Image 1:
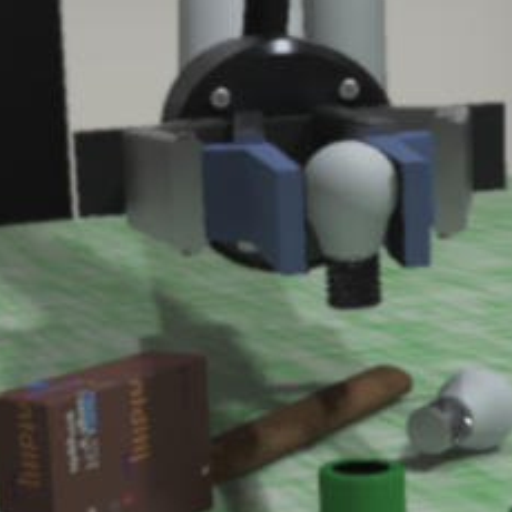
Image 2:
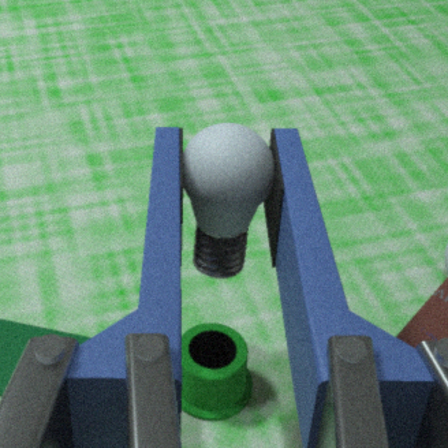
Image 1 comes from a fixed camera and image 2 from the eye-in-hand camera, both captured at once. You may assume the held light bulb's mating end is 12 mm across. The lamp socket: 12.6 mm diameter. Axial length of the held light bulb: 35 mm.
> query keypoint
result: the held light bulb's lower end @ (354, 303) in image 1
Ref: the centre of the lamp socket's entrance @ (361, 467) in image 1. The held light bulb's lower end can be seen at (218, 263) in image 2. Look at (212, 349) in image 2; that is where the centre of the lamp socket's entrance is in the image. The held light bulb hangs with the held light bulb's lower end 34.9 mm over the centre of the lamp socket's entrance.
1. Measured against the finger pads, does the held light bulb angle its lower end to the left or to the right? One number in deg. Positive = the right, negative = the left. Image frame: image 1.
2
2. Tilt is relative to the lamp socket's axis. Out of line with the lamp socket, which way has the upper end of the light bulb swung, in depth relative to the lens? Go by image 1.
Toward the lens
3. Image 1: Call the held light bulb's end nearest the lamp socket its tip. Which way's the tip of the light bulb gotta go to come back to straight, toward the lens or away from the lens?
Toward
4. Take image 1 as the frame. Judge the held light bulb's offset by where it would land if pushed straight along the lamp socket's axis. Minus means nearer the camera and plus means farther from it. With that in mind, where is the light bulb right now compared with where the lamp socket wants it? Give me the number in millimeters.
+4.5 mm
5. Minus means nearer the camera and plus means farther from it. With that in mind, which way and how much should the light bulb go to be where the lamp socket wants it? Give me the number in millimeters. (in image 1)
-4.5 mm
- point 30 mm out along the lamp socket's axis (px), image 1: (356, 330)
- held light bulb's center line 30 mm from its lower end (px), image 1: (347, 166)
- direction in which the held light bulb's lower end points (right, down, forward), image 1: [0.11, 0.94, 0.33]
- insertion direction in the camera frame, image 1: [0.07, 0.97, 0.21]
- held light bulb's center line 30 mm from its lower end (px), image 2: (229, 149)
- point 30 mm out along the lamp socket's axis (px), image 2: (217, 265)
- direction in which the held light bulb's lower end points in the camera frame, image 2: [-0.05, 0.89, 0.46]
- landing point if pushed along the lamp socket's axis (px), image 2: (212, 363)
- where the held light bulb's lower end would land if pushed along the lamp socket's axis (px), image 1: (359, 462)
